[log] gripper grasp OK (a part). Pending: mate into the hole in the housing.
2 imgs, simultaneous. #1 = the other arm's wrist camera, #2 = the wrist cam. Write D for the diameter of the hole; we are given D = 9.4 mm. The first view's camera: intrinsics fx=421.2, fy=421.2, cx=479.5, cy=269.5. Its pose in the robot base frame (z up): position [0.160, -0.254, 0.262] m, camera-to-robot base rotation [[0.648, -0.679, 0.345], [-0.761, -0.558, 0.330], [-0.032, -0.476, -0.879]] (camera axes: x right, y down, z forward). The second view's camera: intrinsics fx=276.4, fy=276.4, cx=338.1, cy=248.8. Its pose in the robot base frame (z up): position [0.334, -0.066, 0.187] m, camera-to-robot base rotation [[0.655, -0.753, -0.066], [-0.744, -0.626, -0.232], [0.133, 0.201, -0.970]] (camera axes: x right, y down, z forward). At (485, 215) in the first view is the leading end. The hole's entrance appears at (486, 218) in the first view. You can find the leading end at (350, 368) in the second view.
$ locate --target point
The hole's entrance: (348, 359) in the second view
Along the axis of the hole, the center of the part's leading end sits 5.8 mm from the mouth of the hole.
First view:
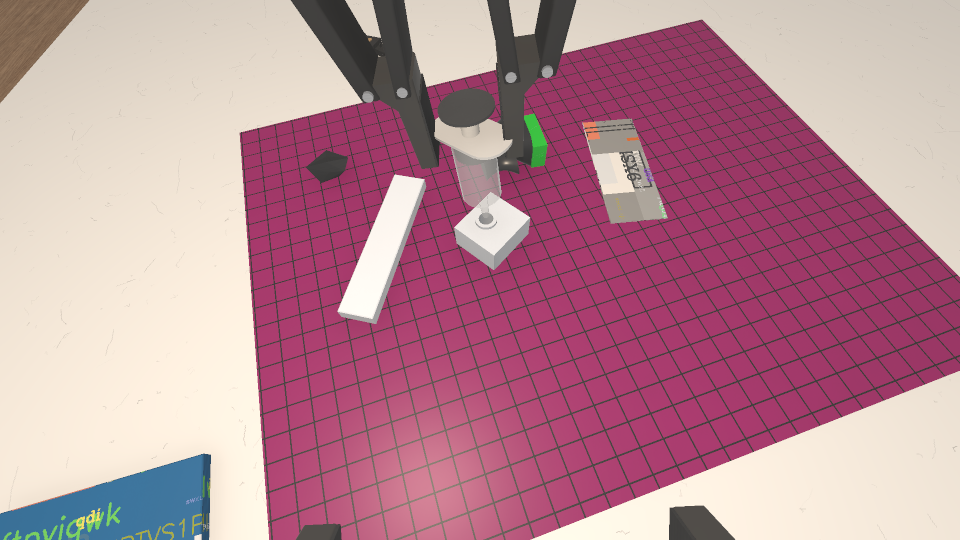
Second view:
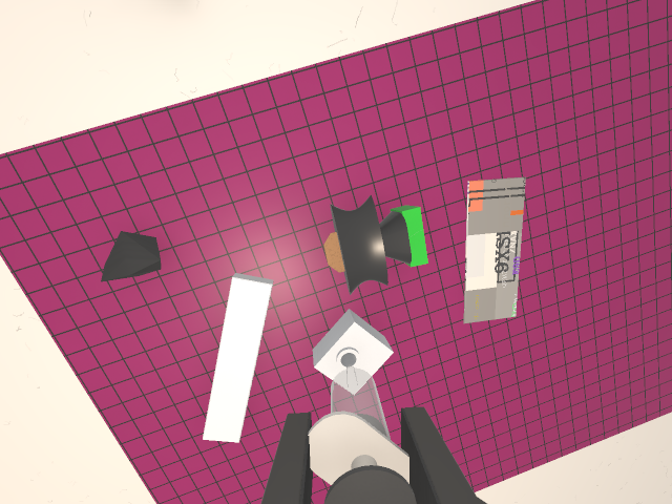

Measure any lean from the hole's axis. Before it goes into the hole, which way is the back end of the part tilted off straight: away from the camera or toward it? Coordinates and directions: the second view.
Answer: The back end is tilted 7° toward the camera.
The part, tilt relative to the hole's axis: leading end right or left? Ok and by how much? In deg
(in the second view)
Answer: 4° right
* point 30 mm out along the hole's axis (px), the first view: (485, 188)
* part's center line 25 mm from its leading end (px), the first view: (480, 186)
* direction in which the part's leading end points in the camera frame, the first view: [0.13, 0.55, 0.82]
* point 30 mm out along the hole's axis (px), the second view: (358, 396)
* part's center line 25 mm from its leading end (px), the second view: (354, 396)
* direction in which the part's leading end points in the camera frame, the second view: [-0.03, -0.11, 0.99]
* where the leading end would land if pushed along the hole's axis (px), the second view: (348, 362)
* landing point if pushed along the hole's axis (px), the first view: (486, 220)
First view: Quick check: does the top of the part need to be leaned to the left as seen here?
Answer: No.
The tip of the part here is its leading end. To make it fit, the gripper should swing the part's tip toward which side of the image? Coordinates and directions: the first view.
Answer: Left
